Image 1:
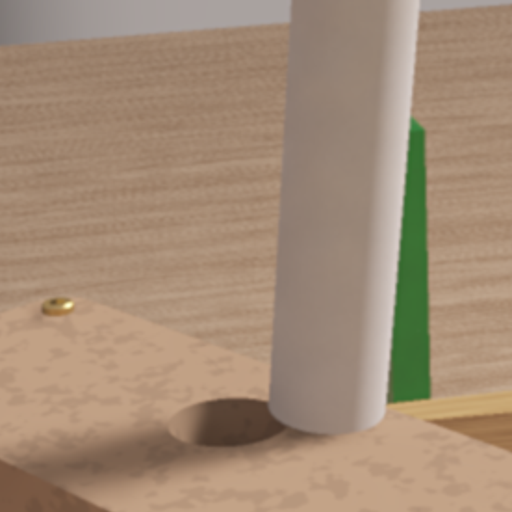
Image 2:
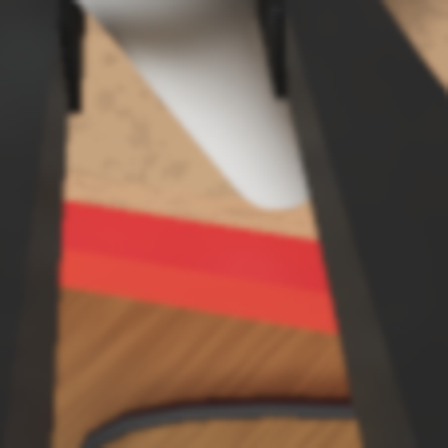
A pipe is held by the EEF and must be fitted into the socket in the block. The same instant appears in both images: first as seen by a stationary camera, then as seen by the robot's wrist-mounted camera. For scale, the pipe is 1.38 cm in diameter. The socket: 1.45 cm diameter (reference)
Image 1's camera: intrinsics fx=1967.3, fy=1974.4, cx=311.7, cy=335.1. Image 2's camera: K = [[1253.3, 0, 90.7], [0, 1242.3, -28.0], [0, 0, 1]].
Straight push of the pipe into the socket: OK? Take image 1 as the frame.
Not yet. Swing the pipe's back end 6° left and 4° to the far side, pivoting on its tip. Shift the pipe 11.6 mm left and 0.6 mm to the near side. Then guide it straight in.
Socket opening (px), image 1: [229, 421]
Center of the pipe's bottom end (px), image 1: [326, 406]
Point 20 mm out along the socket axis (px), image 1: [219, 260]
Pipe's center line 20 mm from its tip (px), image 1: [337, 250]
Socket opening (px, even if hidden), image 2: [338, 105]
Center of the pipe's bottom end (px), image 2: [277, 159]
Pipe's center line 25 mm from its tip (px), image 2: [250, 115]
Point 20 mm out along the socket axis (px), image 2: [343, 63]
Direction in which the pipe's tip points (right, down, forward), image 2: [0.26, 0.35, 0.90]
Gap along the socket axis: 0.9 mm
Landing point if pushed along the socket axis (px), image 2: [277, 160]
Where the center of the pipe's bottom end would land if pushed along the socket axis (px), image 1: [326, 414]
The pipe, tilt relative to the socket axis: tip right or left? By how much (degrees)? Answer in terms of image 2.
Right, 7°
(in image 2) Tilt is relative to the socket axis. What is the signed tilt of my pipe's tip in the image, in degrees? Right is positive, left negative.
7°
